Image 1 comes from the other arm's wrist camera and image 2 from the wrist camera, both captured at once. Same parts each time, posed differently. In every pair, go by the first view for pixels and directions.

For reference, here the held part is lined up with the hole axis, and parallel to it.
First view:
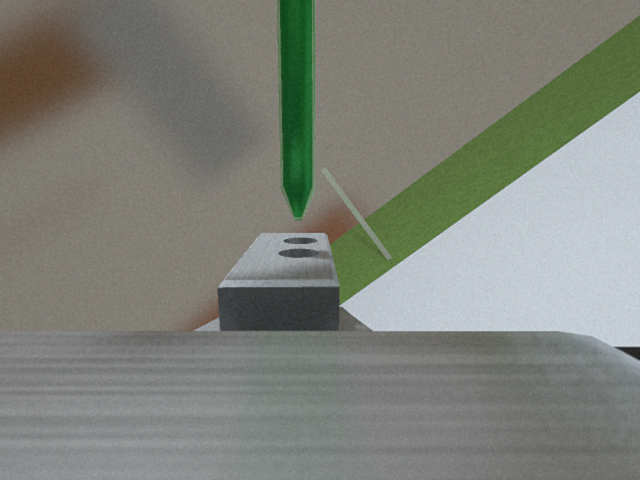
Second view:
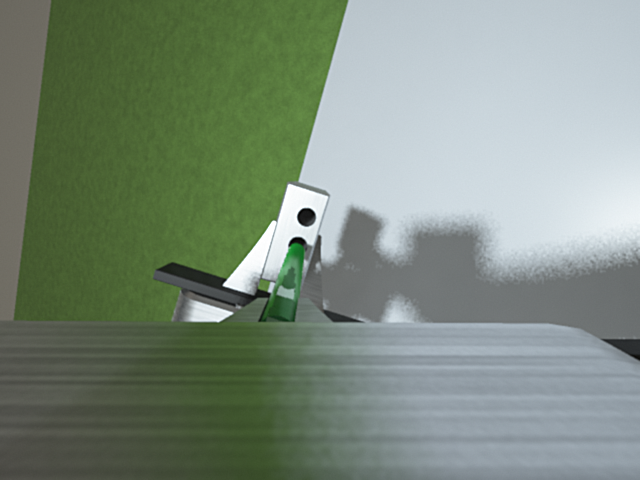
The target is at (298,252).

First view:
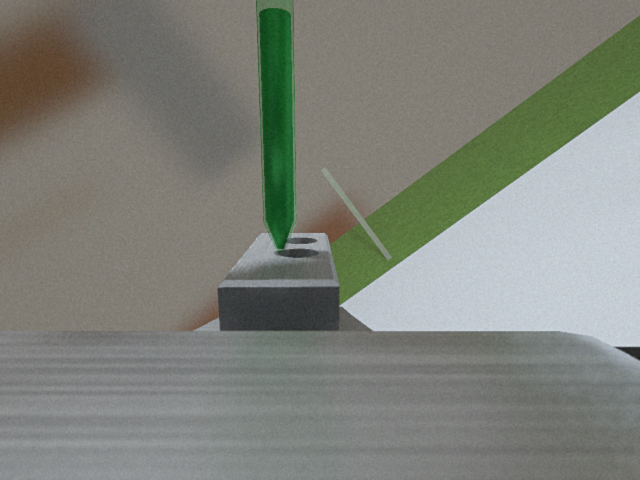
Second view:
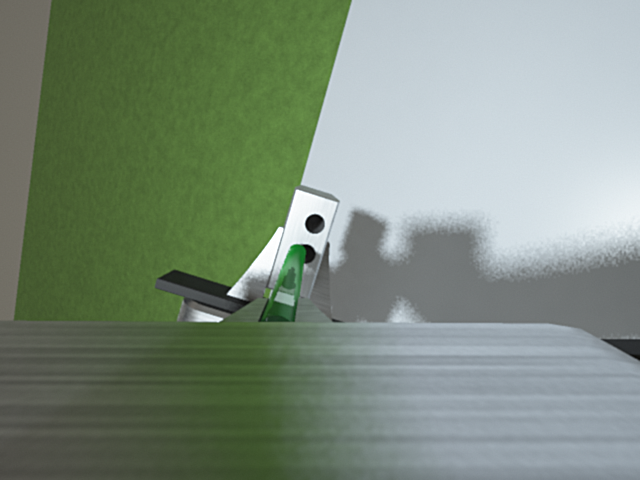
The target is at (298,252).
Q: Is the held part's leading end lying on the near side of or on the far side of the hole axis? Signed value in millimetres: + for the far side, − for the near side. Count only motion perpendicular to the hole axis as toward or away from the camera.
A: +1
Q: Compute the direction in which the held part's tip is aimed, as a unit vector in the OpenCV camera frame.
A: [0.00, 0.98, 0.19]

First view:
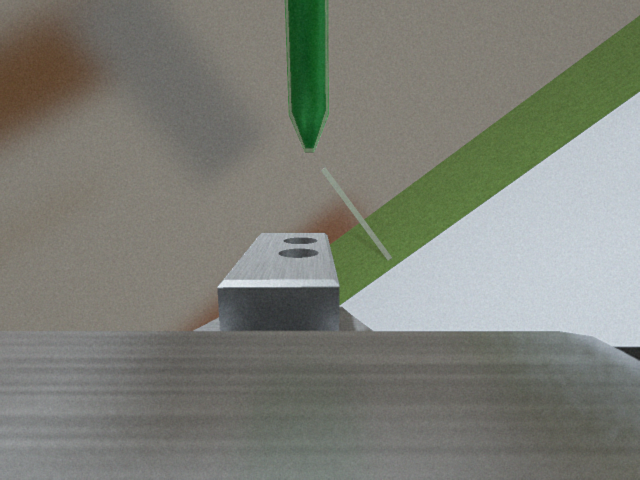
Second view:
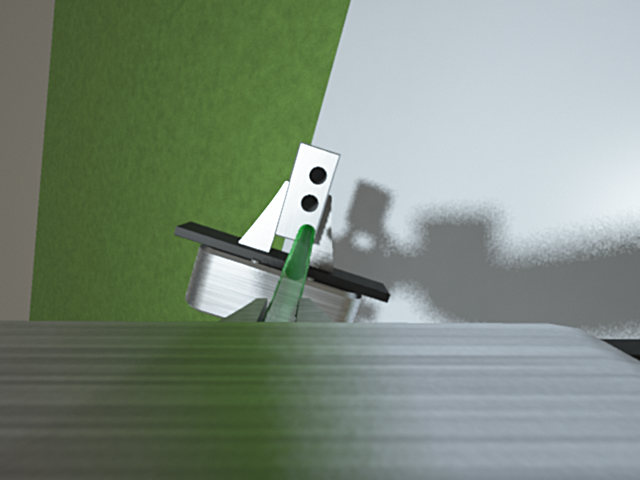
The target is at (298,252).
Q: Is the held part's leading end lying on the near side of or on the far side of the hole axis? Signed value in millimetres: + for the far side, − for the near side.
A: -9
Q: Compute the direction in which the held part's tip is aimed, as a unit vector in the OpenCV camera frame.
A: [0.01, 0.96, 0.29]

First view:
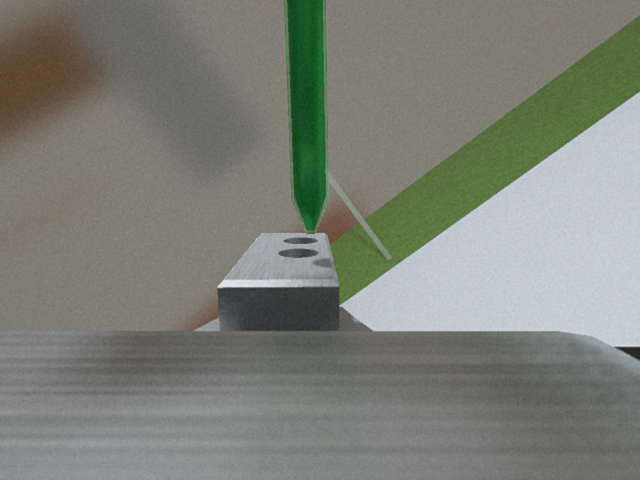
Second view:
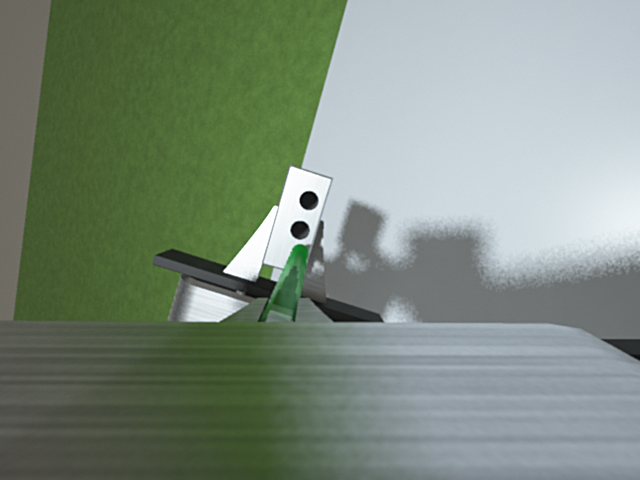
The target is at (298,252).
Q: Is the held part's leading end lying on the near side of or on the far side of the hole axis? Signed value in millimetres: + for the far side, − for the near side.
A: -8
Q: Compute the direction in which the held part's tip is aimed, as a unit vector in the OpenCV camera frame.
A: [0.02, 0.98, 0.20]

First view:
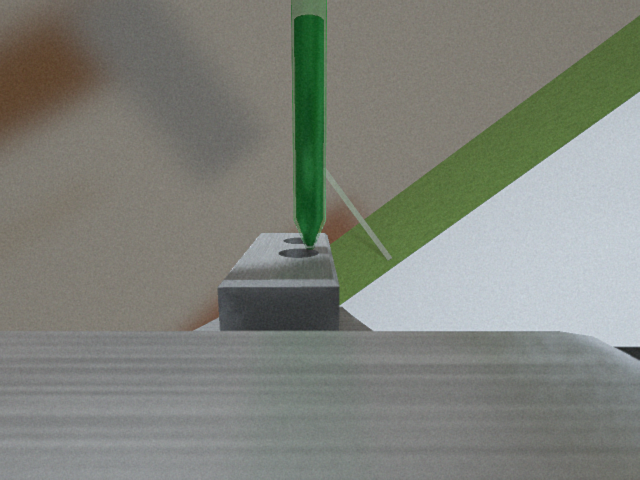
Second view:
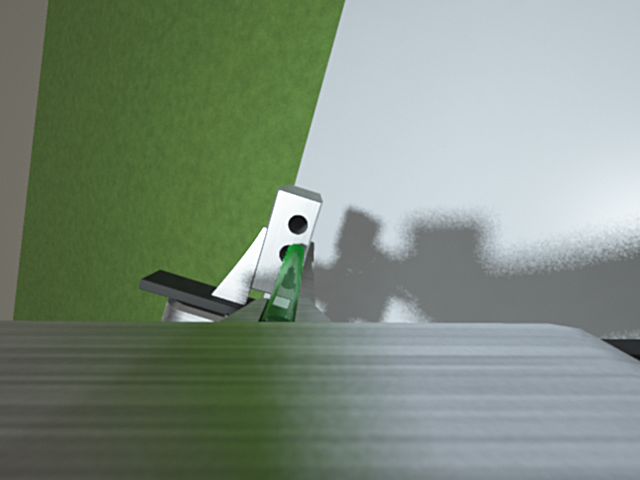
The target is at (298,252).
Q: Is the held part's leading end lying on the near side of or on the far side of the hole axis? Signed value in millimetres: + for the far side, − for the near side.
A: +4
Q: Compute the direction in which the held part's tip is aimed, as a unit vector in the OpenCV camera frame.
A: [0.00, 0.98, 0.19]

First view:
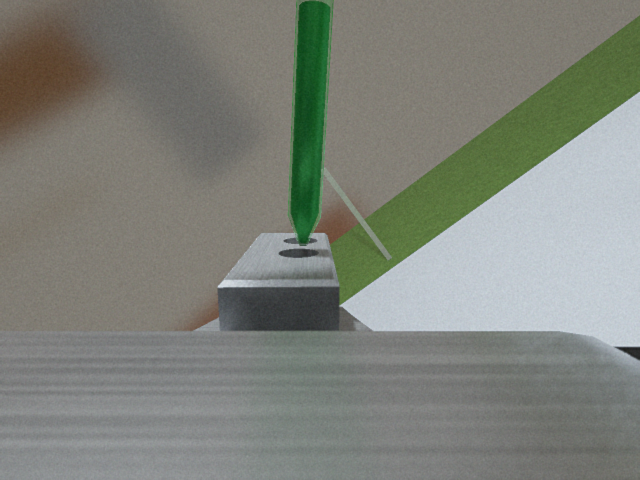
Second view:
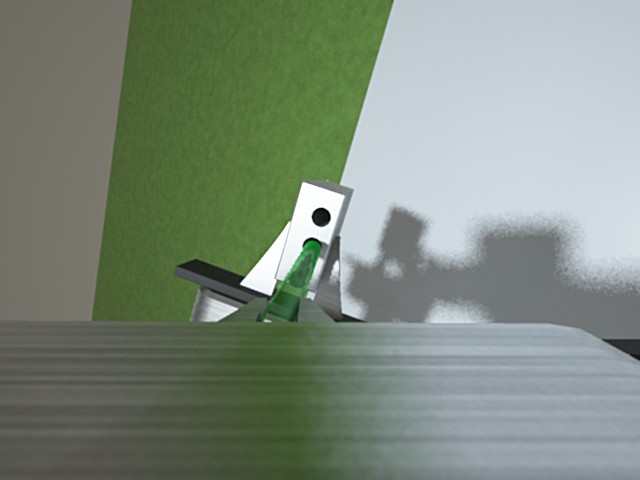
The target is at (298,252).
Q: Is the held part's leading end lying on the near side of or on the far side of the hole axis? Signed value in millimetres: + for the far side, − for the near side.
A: +1
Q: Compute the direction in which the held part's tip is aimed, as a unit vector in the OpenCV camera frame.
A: [-0.06, 0.98, 0.19]
